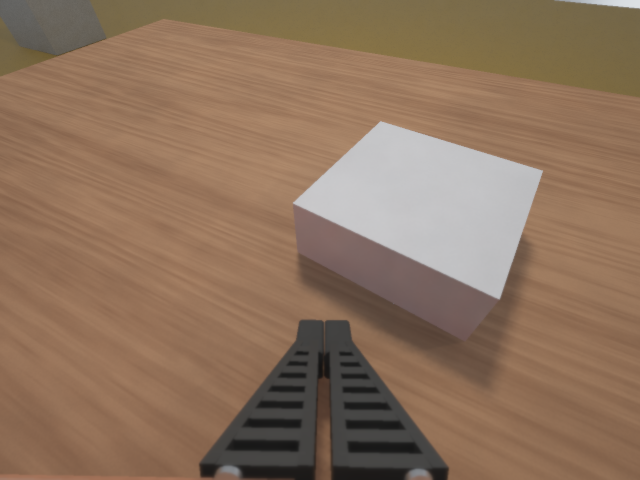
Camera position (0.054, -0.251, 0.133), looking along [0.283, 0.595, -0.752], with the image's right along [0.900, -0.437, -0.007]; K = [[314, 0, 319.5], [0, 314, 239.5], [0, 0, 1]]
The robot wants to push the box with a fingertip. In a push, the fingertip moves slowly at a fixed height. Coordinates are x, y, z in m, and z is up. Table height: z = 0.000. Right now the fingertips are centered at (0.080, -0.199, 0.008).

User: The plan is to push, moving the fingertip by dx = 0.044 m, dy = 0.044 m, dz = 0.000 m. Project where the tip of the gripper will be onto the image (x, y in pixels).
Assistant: (360, 230)

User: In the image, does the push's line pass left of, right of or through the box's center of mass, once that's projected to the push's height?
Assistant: Left of it

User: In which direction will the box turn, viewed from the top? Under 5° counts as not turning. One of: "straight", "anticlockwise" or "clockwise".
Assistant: clockwise
